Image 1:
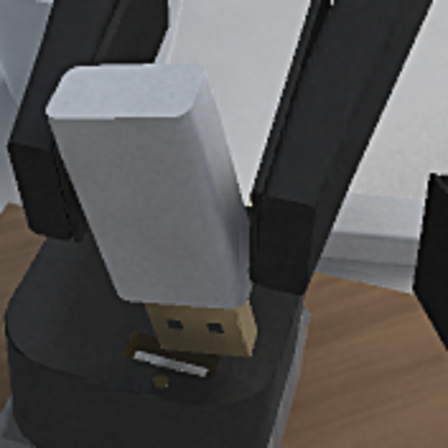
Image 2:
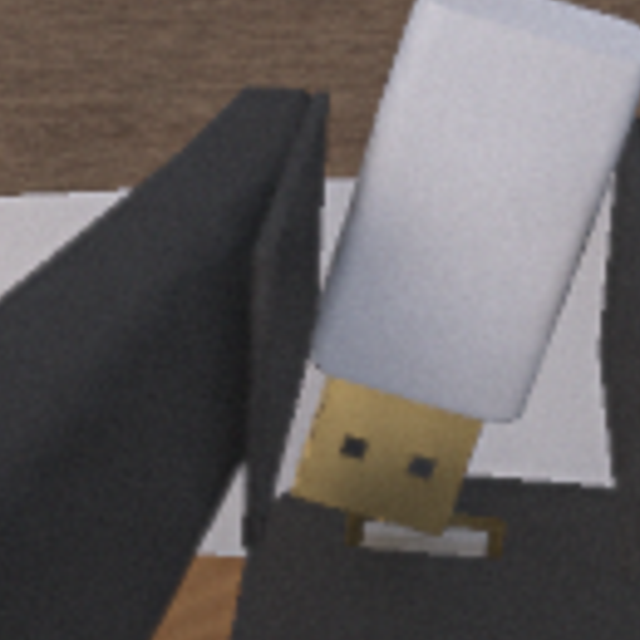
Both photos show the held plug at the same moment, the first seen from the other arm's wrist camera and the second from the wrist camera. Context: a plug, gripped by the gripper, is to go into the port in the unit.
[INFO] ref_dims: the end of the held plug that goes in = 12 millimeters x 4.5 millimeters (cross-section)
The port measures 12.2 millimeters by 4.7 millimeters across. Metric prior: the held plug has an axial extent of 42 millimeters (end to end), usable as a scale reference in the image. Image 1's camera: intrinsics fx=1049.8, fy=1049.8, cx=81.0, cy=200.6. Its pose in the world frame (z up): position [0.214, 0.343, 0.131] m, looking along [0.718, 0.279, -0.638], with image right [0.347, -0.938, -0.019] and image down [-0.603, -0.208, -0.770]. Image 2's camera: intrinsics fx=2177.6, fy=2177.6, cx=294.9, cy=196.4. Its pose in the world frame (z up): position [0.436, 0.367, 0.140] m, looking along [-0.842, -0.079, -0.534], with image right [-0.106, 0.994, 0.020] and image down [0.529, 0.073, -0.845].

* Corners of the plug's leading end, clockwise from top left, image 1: (170, 323), (258, 330), (250, 358), (160, 350)
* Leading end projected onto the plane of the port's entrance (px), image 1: (207, 357)
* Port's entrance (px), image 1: (172, 354)
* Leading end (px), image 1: (209, 340)
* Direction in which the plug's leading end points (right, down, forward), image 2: [-0.27, 0.87, 0.41]
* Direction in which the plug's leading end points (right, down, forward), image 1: [0.29, 0.71, 0.65]
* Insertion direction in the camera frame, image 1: [0.02, 0.77, 0.64]
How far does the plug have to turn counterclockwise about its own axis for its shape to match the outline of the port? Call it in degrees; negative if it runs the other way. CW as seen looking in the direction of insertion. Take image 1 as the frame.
0
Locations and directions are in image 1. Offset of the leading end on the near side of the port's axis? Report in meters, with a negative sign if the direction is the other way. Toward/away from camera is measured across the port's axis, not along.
0.000
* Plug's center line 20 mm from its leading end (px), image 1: (173, 233)
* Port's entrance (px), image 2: (424, 531)
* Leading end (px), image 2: (367, 502)
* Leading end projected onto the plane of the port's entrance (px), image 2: (366, 535)
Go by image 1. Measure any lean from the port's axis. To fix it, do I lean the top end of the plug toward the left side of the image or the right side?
Right side
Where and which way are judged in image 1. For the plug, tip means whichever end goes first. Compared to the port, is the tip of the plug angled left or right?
Right.
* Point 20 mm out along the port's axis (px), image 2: (439, 323)
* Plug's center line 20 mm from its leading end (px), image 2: (445, 281)
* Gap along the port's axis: 0.003 m
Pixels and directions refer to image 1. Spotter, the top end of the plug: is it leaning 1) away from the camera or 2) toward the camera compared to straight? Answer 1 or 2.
2
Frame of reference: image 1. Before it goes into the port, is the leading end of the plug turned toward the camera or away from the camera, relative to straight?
away
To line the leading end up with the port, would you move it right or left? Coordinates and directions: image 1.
Left
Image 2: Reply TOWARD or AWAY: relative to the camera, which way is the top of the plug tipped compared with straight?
AWAY
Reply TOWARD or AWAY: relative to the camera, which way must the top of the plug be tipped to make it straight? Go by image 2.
TOWARD
